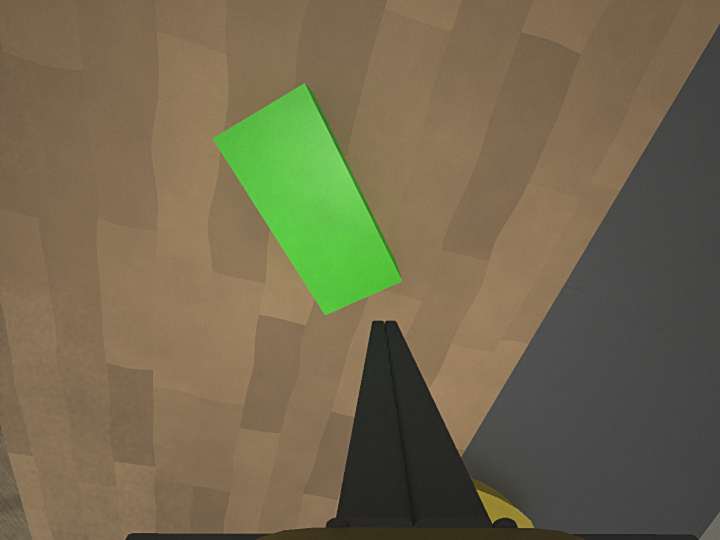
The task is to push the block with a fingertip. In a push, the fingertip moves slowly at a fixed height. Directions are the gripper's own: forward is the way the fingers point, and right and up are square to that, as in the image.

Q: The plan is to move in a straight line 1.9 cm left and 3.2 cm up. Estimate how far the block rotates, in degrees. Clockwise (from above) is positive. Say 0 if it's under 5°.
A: 0

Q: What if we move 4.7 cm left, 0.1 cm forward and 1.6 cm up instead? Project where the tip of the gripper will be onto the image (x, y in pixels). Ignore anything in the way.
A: (290, 300)

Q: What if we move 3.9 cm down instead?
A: (381, 387)

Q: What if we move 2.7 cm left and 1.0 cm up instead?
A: (331, 311)

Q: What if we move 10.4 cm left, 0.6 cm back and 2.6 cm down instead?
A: (184, 375)
